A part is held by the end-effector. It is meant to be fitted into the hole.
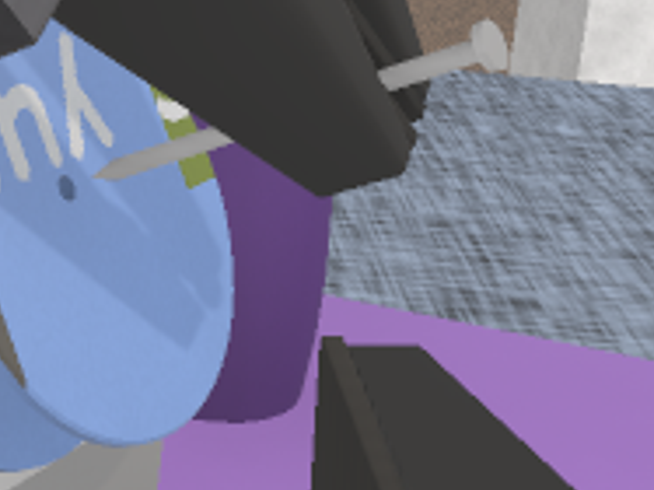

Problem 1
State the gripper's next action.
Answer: It's lined up and straight, so guide it straight in.
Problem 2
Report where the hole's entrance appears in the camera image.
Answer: x=67, y=188
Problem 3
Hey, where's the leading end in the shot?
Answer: x=92, y=177
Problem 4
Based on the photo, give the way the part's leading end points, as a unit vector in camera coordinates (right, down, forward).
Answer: [-0.72, 0.34, 0.60]
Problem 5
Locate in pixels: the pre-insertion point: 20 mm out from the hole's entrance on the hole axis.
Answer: x=225, y=135
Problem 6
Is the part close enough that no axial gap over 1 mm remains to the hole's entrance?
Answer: No
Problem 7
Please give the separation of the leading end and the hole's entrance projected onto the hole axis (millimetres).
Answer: 3
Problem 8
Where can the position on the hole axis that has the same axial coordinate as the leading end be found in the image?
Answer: x=93, y=179
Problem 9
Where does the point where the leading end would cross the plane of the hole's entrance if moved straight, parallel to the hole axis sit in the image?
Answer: x=66, y=186
